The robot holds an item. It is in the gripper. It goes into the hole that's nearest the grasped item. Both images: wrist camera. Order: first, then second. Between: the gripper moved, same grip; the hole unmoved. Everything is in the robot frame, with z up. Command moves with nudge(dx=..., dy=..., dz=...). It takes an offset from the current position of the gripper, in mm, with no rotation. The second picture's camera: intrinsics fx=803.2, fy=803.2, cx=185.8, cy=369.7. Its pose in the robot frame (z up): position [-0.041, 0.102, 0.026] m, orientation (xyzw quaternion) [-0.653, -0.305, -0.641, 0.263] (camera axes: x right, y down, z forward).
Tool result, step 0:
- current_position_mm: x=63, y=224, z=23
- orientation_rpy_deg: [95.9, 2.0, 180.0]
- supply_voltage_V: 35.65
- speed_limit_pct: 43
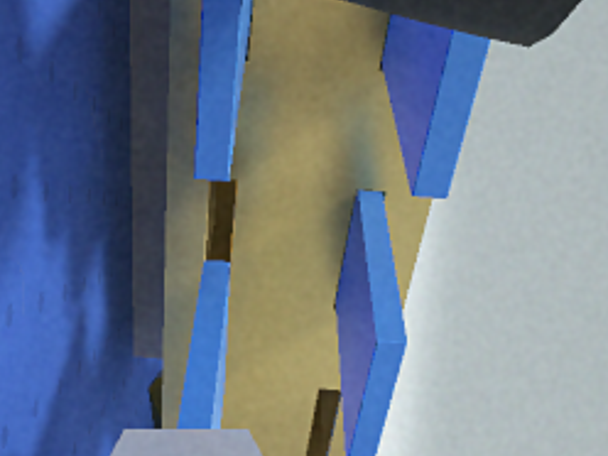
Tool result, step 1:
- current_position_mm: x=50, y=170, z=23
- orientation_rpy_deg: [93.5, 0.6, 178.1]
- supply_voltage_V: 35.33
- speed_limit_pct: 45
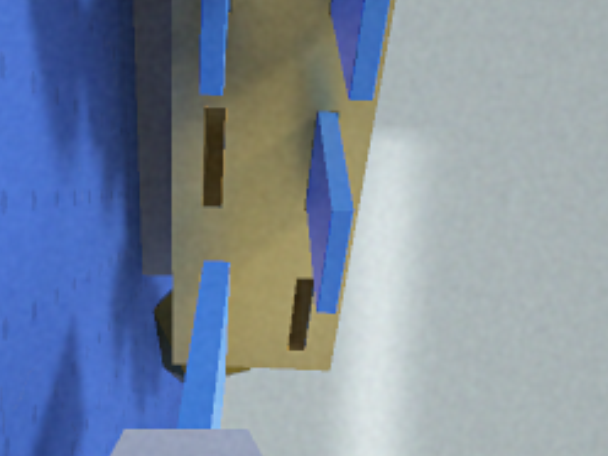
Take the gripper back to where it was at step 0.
nudge(dx=13, dy=54, dz=0)
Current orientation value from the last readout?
[93.5, 0.6, 178.1]
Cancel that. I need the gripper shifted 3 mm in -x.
nudge(dx=-3, dy=0, dz=0)
